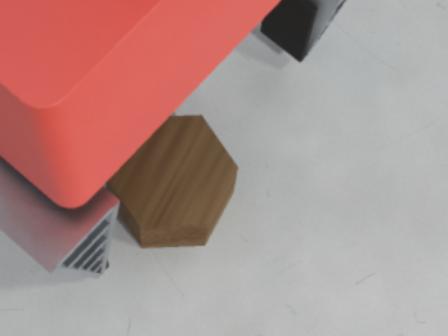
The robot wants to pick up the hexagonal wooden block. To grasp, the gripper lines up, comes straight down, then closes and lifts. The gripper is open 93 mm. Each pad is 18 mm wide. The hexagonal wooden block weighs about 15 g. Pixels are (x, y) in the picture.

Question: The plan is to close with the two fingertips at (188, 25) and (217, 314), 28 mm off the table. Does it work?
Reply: No.
